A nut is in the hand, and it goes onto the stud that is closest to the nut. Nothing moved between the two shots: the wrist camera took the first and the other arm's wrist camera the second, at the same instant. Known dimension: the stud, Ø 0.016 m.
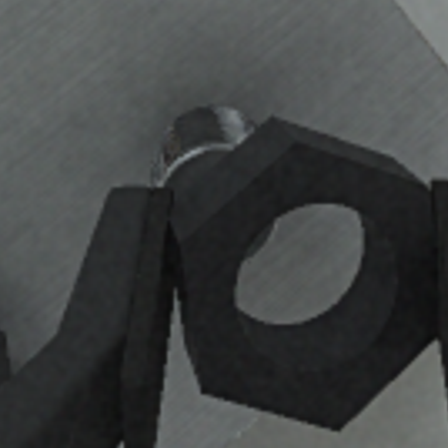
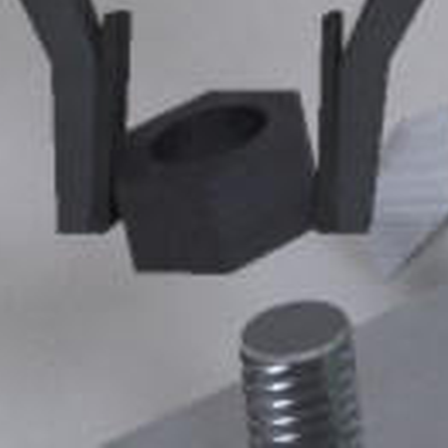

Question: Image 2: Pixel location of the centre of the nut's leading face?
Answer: (229, 224)

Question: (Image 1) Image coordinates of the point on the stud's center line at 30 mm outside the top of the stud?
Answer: (229, 294)

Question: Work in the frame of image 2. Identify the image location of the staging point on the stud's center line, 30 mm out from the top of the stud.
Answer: (272, 124)

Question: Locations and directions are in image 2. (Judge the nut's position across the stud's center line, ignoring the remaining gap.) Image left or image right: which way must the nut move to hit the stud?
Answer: Image right

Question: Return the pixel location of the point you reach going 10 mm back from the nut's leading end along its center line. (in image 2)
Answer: (214, 158)

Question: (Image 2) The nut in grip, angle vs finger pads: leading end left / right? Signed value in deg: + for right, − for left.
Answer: 12

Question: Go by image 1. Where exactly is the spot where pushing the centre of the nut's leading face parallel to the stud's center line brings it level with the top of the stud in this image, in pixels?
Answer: (278, 207)

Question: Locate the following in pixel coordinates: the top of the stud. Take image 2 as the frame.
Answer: (294, 327)

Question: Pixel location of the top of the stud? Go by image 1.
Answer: (217, 209)

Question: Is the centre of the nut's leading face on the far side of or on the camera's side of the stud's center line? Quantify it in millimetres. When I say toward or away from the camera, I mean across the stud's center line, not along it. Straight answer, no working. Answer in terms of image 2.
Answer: 1.5 mm to the far side

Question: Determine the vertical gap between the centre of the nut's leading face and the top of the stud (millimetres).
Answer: 15.9

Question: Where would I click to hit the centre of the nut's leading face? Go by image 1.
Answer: (290, 247)

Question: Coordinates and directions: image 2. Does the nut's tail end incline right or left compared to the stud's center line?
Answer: left

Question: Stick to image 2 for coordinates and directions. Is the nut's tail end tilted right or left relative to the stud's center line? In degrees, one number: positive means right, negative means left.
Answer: -6

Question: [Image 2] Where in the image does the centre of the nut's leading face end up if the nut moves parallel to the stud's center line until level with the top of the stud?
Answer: (241, 331)
